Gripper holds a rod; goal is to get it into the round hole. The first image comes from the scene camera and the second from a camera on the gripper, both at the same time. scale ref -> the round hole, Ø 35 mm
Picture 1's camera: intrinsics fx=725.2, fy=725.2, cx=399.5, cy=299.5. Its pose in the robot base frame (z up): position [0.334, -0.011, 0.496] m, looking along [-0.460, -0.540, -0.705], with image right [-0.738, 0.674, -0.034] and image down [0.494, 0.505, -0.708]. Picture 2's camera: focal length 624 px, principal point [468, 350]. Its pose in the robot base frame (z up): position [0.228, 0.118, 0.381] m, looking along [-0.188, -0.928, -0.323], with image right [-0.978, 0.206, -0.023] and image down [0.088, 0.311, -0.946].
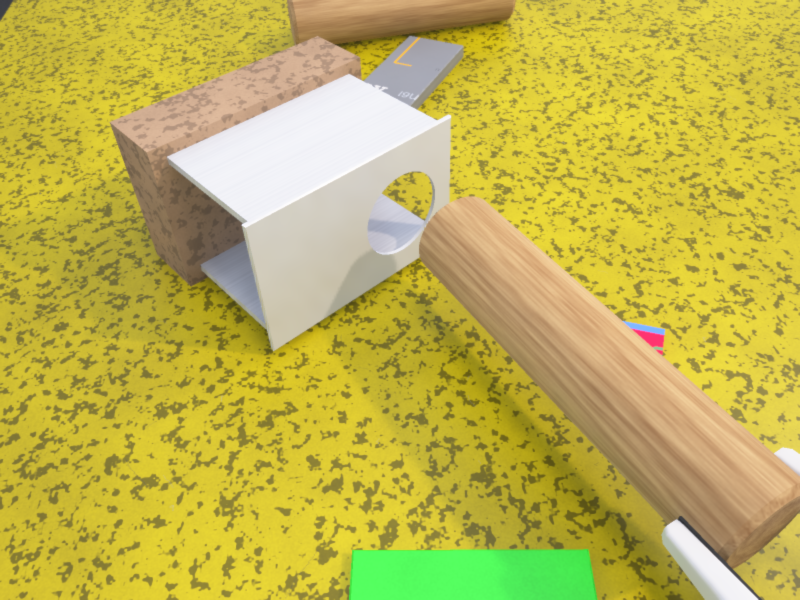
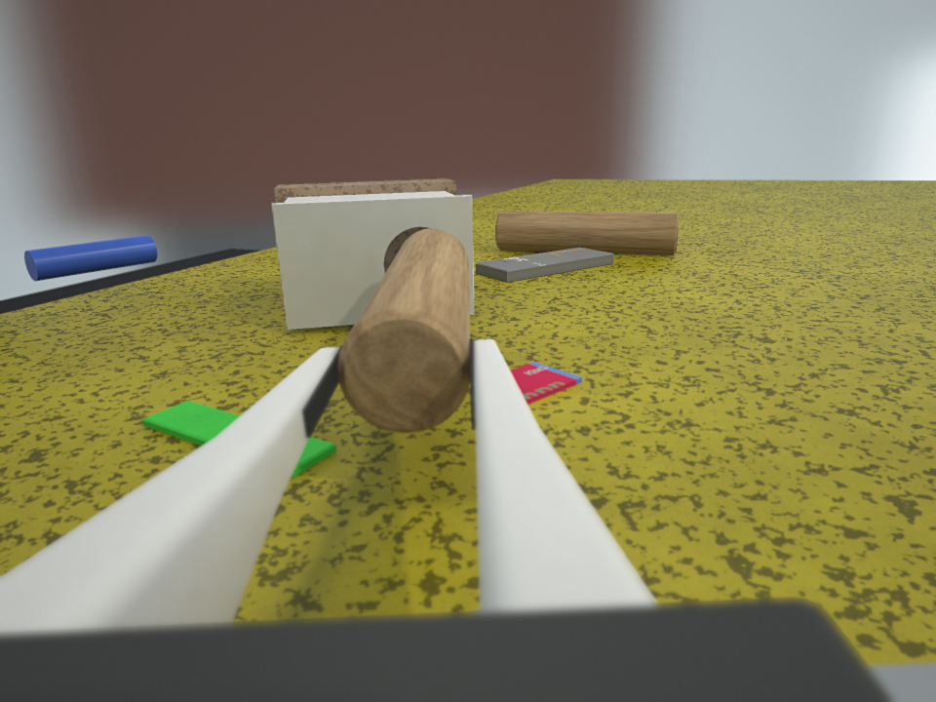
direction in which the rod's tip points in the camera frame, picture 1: [-0.51, -0.59, 0.62]
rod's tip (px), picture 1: [452, 231]
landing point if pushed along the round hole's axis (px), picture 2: [425, 254]

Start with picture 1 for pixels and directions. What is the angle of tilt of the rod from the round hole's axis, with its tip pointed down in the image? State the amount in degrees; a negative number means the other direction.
-8.9

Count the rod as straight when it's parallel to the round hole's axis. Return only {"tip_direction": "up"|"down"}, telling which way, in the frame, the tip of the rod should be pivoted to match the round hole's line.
{"tip_direction": "down"}
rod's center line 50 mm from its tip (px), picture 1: [540, 316]
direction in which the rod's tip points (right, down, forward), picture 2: [0.00, -0.32, 0.95]
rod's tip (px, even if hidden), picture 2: [433, 263]
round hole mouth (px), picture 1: [402, 213]
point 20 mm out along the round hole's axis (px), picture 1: [439, 238]

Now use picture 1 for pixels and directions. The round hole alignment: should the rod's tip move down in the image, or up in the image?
down

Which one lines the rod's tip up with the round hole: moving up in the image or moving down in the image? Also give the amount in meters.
down, 0.0046 m

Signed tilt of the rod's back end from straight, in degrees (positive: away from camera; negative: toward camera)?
-7.7°

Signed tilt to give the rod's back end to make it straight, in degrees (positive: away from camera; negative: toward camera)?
+7.7°
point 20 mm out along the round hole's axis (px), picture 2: [426, 271]
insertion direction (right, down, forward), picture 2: [-0.21, -0.31, 0.93]
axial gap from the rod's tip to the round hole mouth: 0.0245 m
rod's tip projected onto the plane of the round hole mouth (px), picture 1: [406, 202]
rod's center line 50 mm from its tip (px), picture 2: [426, 290]
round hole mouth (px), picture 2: [420, 263]

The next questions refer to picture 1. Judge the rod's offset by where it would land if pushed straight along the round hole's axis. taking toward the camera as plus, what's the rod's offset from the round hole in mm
+1.7 mm

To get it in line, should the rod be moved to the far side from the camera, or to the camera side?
To the far side from the camera, 1.7 mm.
